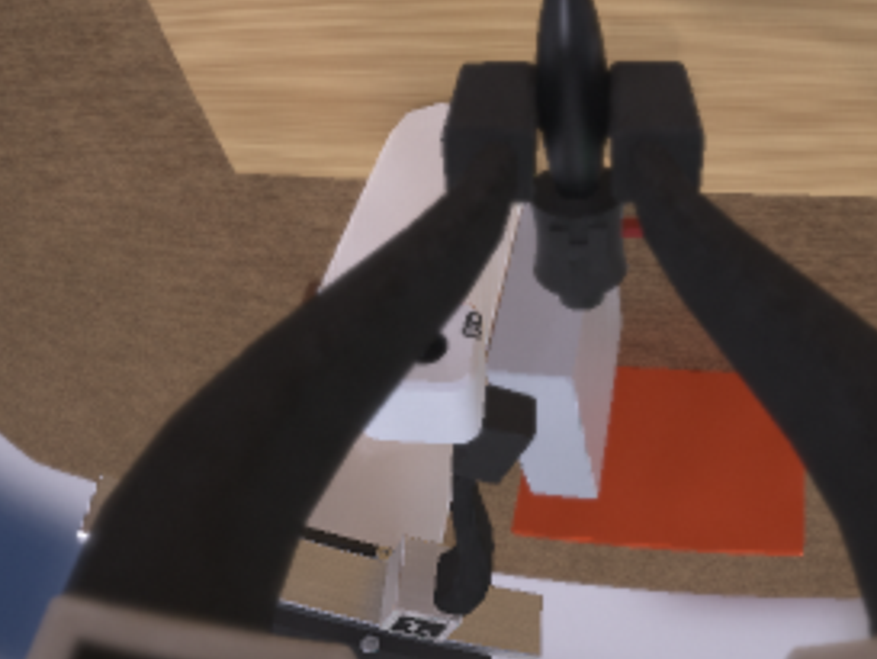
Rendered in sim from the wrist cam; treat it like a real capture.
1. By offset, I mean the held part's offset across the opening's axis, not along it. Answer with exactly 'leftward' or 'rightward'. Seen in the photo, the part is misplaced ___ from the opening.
rightward
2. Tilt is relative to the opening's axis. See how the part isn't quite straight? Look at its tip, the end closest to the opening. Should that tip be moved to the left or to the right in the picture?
Left
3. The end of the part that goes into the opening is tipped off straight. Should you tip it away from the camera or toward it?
away
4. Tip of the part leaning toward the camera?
Yes
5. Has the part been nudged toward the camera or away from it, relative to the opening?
Toward it
